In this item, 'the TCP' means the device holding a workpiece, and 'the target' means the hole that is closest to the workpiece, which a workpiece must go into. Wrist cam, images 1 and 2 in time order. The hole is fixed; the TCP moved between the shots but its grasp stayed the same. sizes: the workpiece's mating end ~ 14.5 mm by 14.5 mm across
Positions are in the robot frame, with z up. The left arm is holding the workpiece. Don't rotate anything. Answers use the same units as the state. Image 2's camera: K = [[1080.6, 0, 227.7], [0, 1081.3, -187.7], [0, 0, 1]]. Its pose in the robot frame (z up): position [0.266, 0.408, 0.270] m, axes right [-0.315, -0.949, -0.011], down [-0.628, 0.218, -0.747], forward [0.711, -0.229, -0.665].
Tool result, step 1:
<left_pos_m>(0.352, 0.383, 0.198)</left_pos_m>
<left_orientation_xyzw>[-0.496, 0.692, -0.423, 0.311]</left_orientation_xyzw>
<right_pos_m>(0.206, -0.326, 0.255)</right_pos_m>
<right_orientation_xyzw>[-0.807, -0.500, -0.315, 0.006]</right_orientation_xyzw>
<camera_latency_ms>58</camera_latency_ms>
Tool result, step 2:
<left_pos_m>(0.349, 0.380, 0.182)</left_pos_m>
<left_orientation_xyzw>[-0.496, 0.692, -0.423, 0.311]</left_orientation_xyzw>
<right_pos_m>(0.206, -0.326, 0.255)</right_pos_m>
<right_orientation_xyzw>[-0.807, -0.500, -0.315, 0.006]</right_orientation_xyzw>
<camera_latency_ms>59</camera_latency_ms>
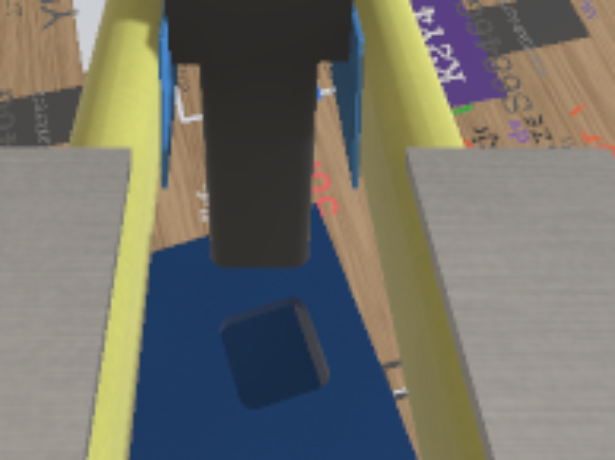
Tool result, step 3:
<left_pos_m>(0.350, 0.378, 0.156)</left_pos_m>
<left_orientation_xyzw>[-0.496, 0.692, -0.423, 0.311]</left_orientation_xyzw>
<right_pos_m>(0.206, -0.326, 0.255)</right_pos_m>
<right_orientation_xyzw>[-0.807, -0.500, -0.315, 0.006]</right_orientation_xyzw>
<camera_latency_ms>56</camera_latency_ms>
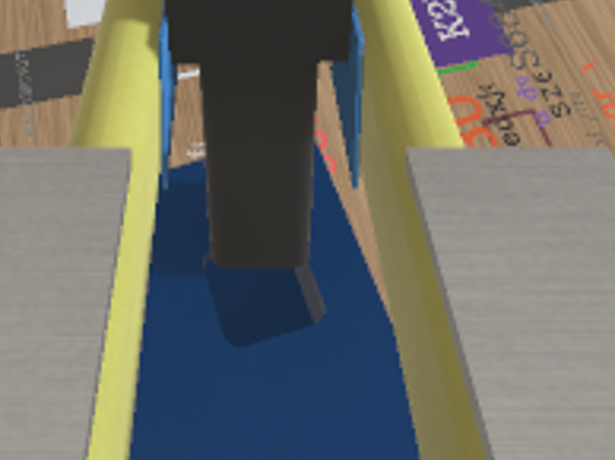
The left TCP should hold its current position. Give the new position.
(0.350, 0.378, 0.156)
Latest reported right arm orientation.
[-0.807, -0.500, -0.315, 0.006]
